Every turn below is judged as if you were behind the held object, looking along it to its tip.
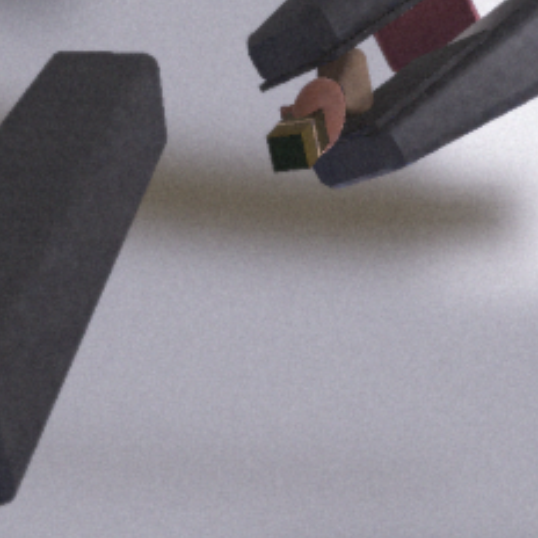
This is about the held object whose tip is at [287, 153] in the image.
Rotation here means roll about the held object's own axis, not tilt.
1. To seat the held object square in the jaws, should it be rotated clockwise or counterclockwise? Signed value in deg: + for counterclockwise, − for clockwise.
-18.8
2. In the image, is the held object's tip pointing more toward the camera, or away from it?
toward
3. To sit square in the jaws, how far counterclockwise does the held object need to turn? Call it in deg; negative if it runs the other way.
-18.8
